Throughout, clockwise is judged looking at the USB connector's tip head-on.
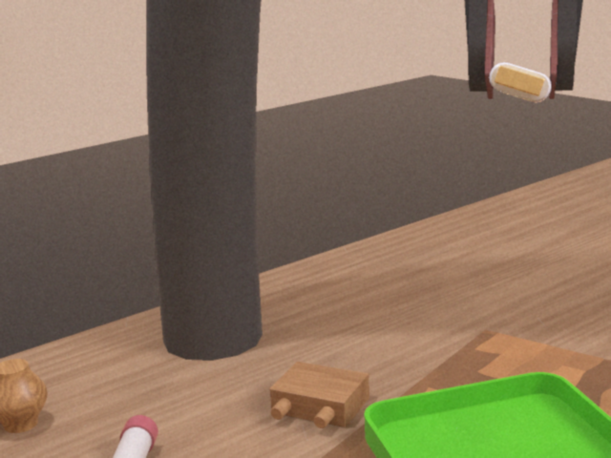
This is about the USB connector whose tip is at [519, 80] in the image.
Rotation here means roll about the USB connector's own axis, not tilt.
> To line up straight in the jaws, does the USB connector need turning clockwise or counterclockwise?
Counterclockwise
